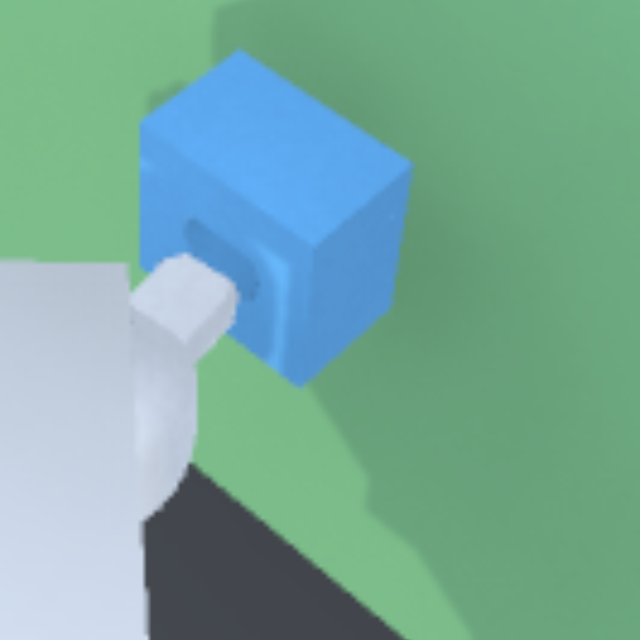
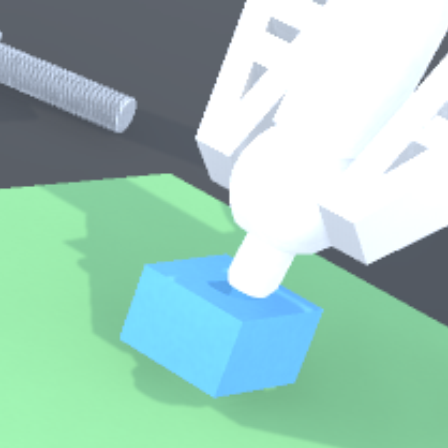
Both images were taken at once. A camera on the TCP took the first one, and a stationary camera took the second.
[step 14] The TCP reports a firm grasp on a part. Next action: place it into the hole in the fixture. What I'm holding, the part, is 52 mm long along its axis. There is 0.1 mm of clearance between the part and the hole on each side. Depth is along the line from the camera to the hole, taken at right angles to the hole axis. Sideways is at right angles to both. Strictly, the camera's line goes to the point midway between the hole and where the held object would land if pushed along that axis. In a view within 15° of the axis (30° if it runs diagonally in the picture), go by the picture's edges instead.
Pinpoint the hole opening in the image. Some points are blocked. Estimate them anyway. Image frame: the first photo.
(220,257)
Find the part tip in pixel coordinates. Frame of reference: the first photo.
(209,279)
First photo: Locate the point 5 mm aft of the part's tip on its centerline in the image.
(153,339)
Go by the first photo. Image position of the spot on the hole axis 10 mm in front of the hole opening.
(89,363)
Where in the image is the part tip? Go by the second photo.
(246,287)
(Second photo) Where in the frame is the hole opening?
(234,287)
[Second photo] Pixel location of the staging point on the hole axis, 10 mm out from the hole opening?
(270,191)
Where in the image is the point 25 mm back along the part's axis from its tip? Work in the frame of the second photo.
(373,48)
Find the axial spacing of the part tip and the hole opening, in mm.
0.6 mm
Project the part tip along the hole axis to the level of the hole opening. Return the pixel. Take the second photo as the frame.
(244,293)
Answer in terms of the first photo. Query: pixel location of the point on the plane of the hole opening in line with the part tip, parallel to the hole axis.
(217,272)
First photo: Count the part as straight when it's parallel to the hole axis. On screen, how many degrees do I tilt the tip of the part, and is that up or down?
7°, down
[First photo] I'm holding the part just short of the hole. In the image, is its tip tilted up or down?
Up
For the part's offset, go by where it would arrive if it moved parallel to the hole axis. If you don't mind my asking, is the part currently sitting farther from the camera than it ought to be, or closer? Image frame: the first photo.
farther
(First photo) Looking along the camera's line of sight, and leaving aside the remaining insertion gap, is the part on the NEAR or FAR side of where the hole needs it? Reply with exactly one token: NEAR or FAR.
FAR
